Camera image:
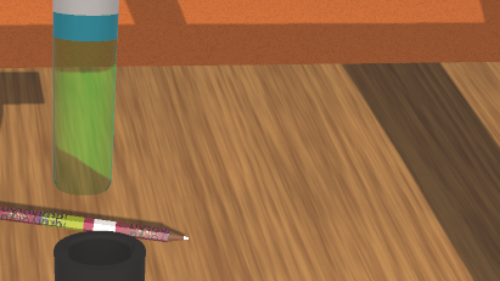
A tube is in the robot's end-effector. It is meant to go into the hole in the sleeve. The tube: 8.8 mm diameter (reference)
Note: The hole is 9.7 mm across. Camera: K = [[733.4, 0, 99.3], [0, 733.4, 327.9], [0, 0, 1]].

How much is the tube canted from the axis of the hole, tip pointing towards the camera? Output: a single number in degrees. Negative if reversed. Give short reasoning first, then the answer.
If it were straight, the tube would be seen about 69° from end-on
It's seen about 71° from end-on
Its back end leans 71 - 69 = 2° away from the camera, so its tip points towards the camera
Answer: +2

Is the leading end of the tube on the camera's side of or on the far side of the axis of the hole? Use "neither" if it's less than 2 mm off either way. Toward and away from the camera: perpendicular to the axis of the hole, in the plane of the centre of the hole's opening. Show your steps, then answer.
Tip at [82, 186], hole at [99, 249]
Gap along the axis ≈ 6.9 mm
Pushed straight in, it lands at [82, 228]
Its miss has a component of 20.5 px away from the camera
Scale that way ≈ 2.76 px/mm
Offset = 20.5 / 2.76 = 7.4 mm
Answer: far side

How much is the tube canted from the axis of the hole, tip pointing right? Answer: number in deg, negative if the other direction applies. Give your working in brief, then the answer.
Tip at [82, 186]
20 mm back along its center line: [84, 46]
If it were straight, that would be at [80, 47]
The difference has a component of 4.5 px right
At about 7.3 px/mm, that's 4.5 / 7.3 = 0.6 mm
Its back end leans asin(0.6 / 20) = 2° that way, so its tip points left
Answer: -2

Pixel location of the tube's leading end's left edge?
[56, 186]

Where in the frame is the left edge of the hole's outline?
[66, 249]

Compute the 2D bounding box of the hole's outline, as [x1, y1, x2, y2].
[67, 235, 132, 263]

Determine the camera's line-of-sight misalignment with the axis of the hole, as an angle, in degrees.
65

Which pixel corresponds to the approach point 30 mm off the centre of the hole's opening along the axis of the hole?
[99, 32]

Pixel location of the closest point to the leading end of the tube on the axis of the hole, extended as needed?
[99, 205]
